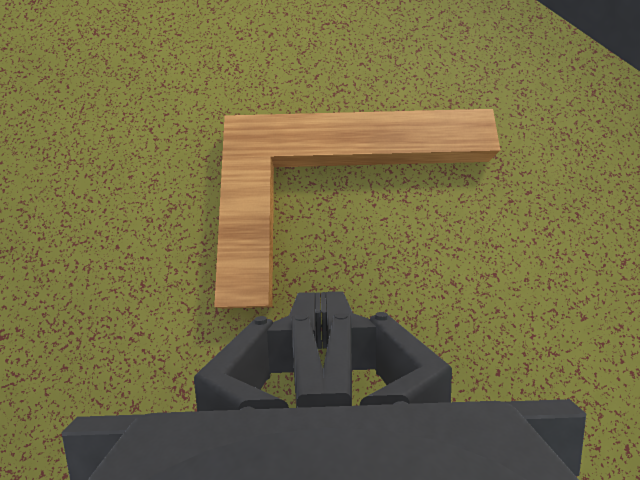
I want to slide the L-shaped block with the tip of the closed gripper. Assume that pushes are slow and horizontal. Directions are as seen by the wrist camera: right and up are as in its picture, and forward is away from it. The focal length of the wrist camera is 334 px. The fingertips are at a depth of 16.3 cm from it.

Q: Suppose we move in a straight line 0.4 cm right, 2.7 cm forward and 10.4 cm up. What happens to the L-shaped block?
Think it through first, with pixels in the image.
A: The push goes from [320, 308] to [327, 115].
In the image, it goes mostly up.
The center of mass is at [322, 169].
The push's line passes through the center of mass.
Pushing up, through the center of mass, slides it with almost no turn.
Answer: It slides along with almost no turn.
